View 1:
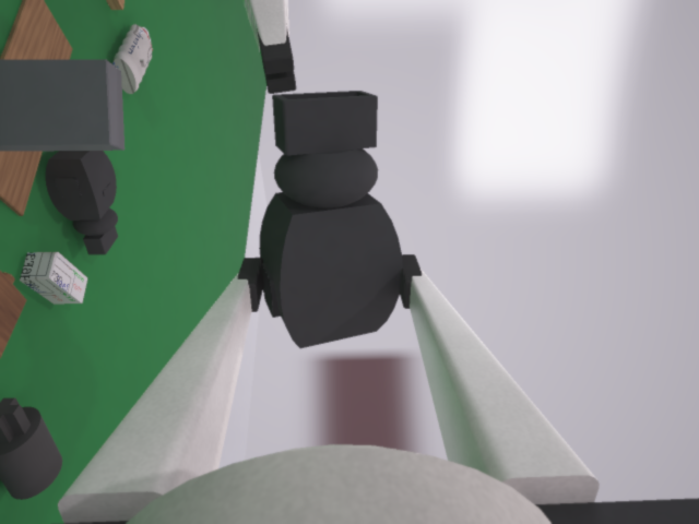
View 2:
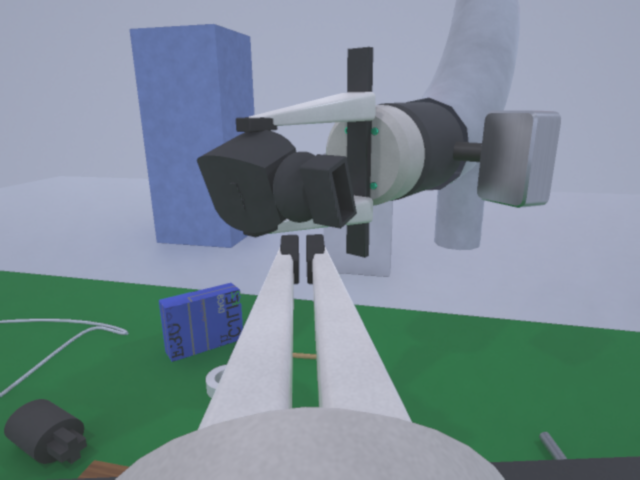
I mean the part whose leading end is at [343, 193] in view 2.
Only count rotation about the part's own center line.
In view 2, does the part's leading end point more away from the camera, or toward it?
toward
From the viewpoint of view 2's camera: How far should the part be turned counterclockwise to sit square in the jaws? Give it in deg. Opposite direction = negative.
-18.5
